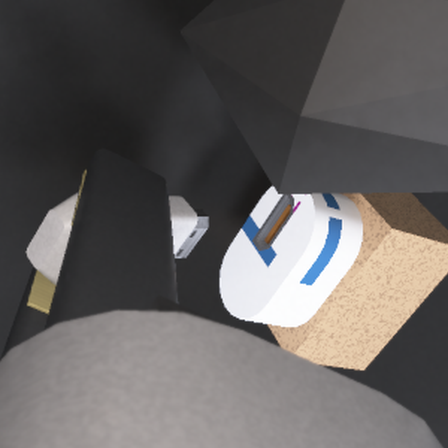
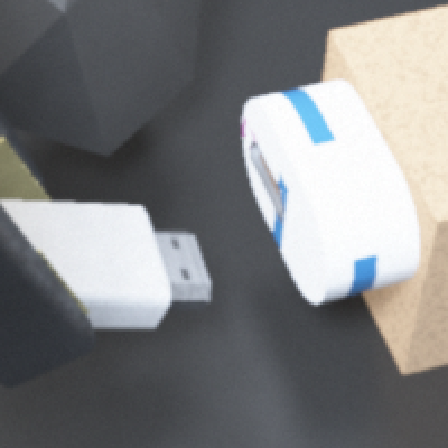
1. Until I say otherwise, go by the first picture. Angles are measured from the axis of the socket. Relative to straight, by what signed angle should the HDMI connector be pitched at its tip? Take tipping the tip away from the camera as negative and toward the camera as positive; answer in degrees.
+19°

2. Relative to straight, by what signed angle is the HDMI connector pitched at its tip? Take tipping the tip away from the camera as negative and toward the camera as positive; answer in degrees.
-19°

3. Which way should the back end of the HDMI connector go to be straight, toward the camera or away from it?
Away from the camera, by 19°.

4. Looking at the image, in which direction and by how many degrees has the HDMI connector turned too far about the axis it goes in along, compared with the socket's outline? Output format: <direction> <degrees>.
clockwise 3

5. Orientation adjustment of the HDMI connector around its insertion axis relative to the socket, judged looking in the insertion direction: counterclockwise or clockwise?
counterclockwise

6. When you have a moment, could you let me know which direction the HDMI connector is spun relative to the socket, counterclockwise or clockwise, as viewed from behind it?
Clockwise

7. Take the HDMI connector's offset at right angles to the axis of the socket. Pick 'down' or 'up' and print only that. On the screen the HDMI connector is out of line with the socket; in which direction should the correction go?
up

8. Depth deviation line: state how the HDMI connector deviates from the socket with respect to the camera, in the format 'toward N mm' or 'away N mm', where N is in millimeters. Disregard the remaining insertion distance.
away 9.5 mm

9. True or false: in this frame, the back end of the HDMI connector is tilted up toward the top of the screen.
False

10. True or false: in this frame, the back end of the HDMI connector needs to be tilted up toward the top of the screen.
True
